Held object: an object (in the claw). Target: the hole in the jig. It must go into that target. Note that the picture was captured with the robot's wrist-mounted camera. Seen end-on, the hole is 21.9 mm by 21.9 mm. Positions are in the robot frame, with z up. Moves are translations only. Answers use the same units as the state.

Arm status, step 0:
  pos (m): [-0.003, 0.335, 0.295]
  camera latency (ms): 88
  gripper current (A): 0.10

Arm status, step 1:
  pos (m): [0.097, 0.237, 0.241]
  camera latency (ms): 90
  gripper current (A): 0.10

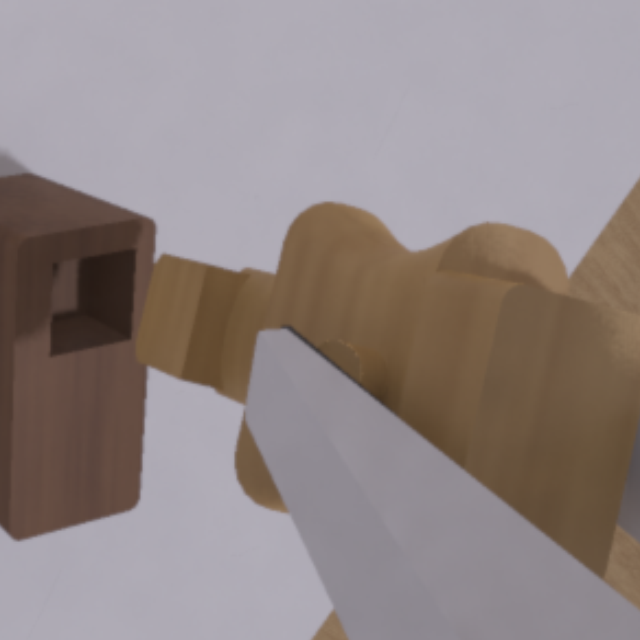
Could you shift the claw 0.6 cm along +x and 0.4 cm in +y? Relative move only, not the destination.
[0.006, 0.004, 0.000]
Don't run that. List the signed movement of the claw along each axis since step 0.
[0.100, -0.098, -0.054]
